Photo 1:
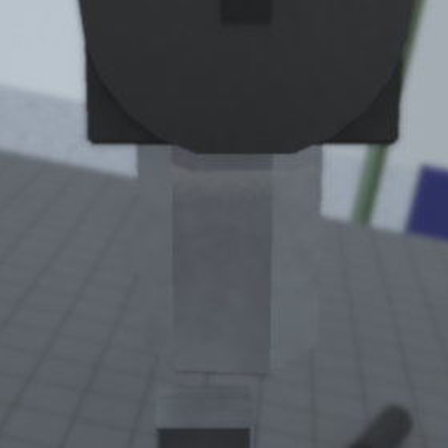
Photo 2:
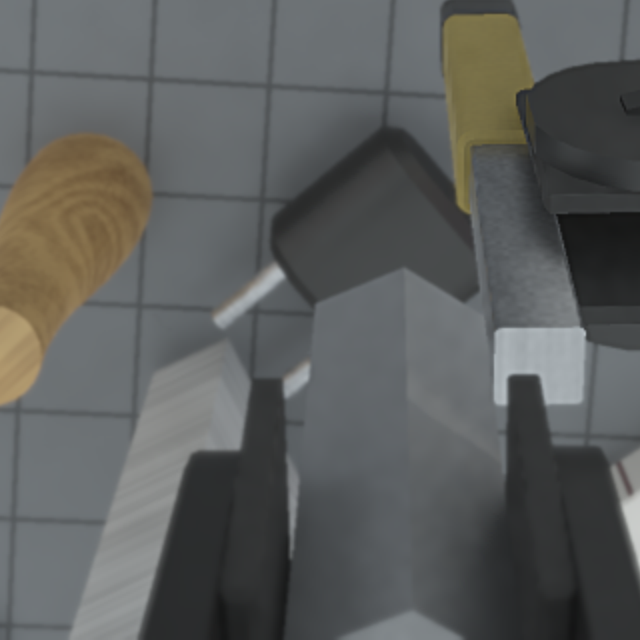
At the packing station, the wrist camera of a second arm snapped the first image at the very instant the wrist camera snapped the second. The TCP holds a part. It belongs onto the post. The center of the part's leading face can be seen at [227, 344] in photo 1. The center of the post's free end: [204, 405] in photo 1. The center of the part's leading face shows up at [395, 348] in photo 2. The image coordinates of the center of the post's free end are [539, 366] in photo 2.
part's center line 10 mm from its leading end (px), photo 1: [228, 216]
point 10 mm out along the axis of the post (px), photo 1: [204, 260]
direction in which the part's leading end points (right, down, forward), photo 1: [0.00, 0.97, 0.23]
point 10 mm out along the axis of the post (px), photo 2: [557, 467]
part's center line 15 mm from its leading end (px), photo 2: [397, 507]
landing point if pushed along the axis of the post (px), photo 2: [395, 347]
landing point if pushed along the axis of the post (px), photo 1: [227, 346]
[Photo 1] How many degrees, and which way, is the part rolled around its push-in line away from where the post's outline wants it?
6° clockwise.
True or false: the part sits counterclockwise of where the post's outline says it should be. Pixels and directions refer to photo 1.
False.
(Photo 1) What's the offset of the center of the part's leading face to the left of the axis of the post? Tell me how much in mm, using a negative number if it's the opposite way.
-1.6
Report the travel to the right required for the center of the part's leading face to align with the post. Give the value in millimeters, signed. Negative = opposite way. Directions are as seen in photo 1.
-1.6
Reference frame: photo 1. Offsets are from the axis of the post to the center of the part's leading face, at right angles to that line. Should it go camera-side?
Yes.
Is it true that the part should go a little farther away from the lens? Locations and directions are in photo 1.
No
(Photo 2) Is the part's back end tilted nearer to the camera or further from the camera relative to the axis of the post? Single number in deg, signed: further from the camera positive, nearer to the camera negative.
0
